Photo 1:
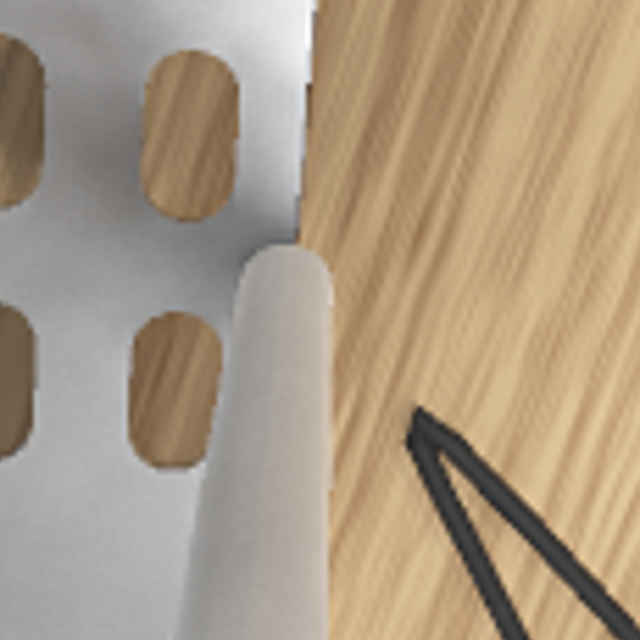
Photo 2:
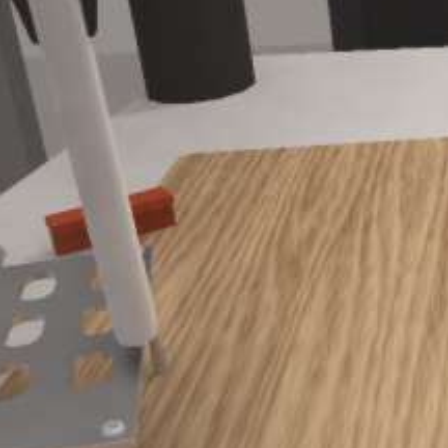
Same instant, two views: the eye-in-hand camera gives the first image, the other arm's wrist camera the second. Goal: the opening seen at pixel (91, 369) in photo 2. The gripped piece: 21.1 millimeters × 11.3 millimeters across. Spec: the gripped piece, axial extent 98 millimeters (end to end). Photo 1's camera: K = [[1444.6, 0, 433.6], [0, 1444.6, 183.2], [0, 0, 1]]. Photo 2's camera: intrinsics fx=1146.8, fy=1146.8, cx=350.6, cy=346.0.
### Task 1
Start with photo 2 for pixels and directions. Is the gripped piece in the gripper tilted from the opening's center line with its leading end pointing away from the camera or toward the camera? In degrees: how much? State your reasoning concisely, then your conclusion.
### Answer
If it were straight, the gripped piece would be seen about 65° from end-on
It's seen about 62° from end-on
Its tail end leans 65 - 62 = 3° toward the camera, so its leading end points away from the camera
Answer: Away, 3°
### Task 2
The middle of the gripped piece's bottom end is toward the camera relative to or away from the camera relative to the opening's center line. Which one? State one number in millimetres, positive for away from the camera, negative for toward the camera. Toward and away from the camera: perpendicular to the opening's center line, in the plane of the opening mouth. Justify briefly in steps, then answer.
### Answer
Photo 2: leading end at [136, 329], opening at [91, 369]
Photo 1: leading end at [284, 324], opening at [174, 392]
Let g be the gap along the axis, d the offset away from photo 2's camera, and s the offset to the right in photo 2
s ≈ 14.7 mm
In photo 2 it looks 8.2 mm out along the axis: 0.9 g + 0.44 d - 0.01 s = 8.2
In photo 1 it looks -10.8 mm out along the axis: 0.37 g - 0.88 d - 0.3 s = -10.8
Solving: g = 4.7 mm, d = 9.3 mm
Answer: 9.3
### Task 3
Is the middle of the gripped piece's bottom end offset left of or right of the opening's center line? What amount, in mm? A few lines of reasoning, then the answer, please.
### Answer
Leading end at [136, 329], opening at [91, 369]
Gap along the axis ≈ 4.8 mm
Pushed straight in, it lands at [140, 343]
Its miss has a component of 53.1 px right
Scale that way ≈ 3.62 px/mm
Offset = 53.1 / 3.62 = 14.7 mm
Answer: Right, 14.7 mm
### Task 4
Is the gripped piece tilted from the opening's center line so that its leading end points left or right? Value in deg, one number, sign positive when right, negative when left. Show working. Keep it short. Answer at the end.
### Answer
Leading end at [136, 329]
50 mm back along its center line: [96, 165]
If it were straight, that would be at [100, 161]
The difference has a component of 5.3 px left
At about 3.86 px/mm, that's 5.3 / 3.86 = 1.4 mm
Its tail end leans asin(1.4 / 50) = 2° that way, so its leading end points right
Answer: 2
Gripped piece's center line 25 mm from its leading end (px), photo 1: [275, 413]
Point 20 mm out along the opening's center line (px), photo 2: [75, 304]
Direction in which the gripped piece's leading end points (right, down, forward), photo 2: [0.12, 0.85, 0.52]
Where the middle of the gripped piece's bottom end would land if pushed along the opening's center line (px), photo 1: [284, 312]
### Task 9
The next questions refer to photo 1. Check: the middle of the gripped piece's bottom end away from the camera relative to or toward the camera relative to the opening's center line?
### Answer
Toward
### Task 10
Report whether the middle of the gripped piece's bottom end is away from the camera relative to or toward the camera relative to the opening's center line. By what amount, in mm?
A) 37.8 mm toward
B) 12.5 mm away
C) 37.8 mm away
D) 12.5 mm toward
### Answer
D
